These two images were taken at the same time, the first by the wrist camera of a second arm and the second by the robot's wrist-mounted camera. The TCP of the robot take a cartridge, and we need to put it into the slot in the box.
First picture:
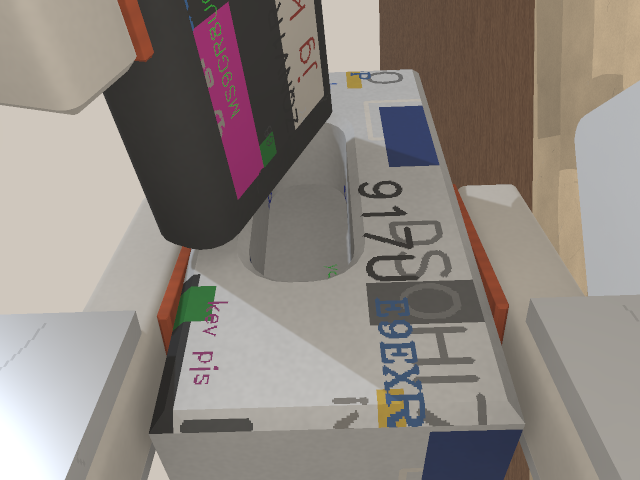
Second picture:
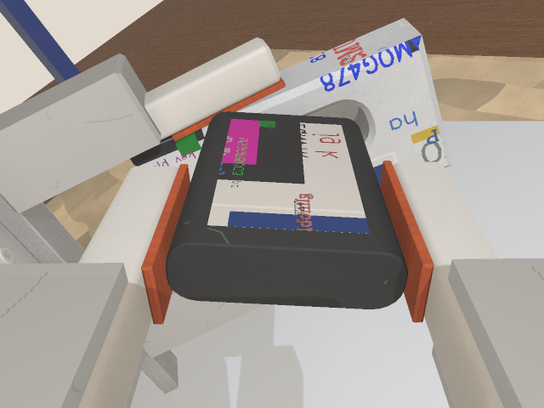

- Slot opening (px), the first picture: (302, 180)
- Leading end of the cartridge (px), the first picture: (254, 162)
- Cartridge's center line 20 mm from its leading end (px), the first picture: (226, 37)
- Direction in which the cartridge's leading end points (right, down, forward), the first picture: [0.10, 0.71, 0.70]
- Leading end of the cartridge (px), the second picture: (284, 136)
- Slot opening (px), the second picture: (294, 150)
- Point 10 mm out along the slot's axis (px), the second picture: (298, 169)
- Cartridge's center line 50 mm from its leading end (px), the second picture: (286, 260)
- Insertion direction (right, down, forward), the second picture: [-0.05, -0.57, 0.82]
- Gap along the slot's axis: 4.0 mm
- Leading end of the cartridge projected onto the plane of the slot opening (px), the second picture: (283, 129)
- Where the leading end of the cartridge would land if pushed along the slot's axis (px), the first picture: (257, 183)
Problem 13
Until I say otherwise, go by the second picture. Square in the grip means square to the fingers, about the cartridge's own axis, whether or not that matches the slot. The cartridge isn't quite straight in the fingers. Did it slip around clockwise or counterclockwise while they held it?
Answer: It slipped around clockwise, 4.5 degrees.
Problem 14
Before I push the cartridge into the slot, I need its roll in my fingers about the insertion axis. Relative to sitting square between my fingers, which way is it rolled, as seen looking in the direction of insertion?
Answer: Clockwise
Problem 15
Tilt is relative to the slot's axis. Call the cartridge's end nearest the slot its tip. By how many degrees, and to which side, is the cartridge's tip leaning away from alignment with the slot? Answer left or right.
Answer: 3.3 degrees, right
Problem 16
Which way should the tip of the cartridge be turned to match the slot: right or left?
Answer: Left
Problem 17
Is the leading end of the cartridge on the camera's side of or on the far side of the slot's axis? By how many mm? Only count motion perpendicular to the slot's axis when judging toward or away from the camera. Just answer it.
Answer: Camera's side, 6.8 mm
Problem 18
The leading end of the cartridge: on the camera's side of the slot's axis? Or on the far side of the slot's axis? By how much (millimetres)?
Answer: Camera's side, 6.8 mm
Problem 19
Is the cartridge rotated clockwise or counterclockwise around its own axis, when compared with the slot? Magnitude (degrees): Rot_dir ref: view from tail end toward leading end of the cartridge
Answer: Clockwise, 25.9 degrees
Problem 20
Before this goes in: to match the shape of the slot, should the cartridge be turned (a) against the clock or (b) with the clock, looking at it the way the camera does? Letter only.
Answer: a
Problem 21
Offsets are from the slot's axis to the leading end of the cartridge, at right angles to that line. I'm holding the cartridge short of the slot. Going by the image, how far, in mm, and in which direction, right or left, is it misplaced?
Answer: 2.1 mm, left
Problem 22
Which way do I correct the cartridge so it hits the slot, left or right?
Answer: right
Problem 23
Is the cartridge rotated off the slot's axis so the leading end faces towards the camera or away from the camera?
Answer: Away
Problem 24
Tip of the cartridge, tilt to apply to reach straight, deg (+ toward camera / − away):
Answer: 3.2°
